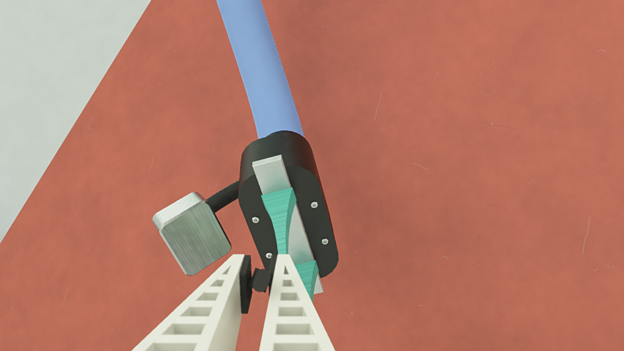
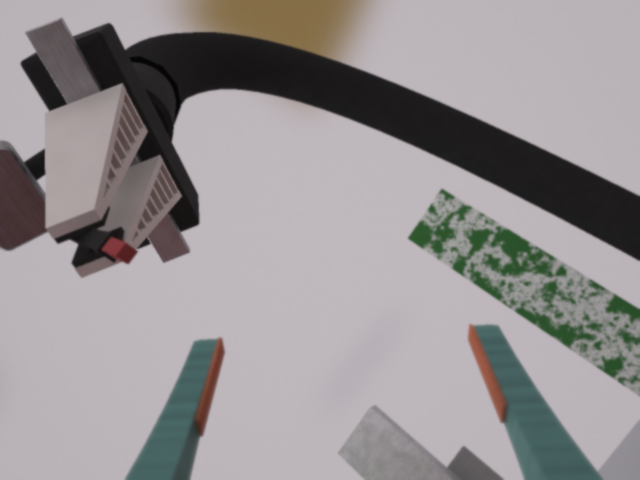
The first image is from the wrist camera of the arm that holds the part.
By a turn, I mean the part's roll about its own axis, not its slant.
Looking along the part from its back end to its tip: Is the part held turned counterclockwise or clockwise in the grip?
clockwise
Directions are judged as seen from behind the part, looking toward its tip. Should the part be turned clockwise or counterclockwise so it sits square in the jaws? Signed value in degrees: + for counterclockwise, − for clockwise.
+20
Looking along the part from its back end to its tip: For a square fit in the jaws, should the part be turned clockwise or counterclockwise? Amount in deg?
counterclockwise, 20°
